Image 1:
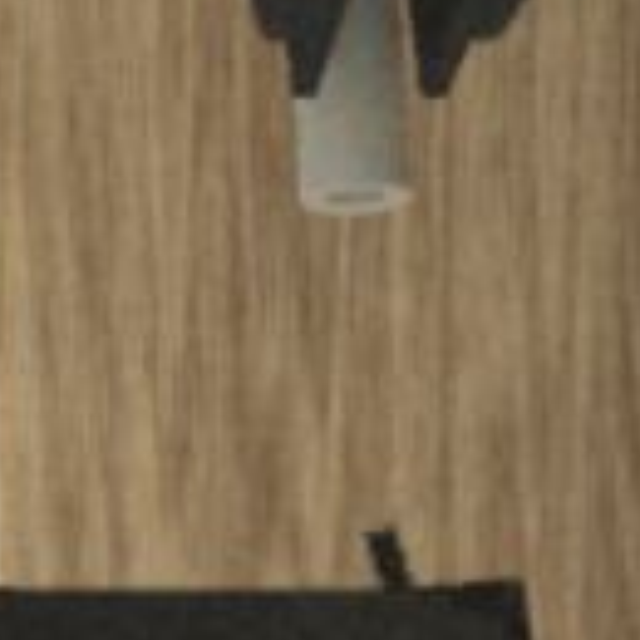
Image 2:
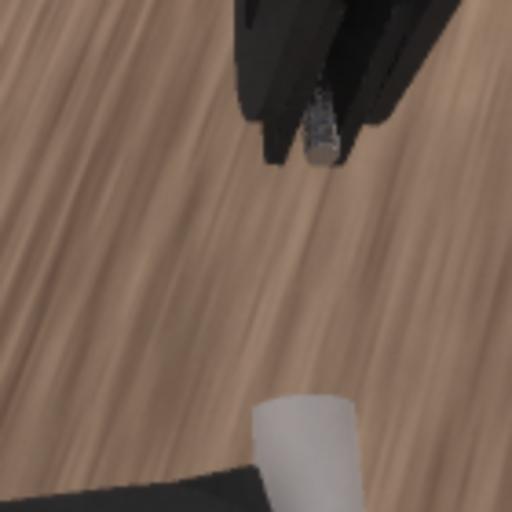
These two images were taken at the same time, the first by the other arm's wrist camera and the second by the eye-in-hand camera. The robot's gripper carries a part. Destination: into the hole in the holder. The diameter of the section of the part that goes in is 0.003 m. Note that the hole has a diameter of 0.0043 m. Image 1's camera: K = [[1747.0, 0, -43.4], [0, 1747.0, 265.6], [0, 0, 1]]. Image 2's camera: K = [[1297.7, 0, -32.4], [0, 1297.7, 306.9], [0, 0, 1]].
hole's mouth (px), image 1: x=357, y=199
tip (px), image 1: x=377, y=526
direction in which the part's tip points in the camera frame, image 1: [-0.27, -0.95, 0.19]
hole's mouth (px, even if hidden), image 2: x=302, y=409
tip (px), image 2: x=322, y=156
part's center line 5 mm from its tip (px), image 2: x=316, y=115
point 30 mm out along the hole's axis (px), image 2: x=275, y=80
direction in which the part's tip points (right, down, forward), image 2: [-0.07, 0.80, -0.60]
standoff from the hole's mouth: 23.1 mm
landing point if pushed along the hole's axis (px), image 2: x=346, y=413
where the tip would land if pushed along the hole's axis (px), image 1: x=359, y=213
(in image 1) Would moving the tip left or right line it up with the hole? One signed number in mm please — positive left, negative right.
+0.1
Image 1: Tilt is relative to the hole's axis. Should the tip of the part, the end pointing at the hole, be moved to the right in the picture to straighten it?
Yes
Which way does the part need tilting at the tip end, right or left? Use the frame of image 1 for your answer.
Right
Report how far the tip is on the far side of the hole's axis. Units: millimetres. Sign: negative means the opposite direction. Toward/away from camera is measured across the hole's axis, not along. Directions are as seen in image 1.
+3.8
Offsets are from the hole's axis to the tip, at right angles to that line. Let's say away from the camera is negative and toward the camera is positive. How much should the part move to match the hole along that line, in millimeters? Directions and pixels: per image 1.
+3.8 mm
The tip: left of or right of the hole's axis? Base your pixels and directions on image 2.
right
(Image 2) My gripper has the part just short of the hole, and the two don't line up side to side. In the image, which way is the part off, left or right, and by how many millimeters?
Right, 3.3 mm
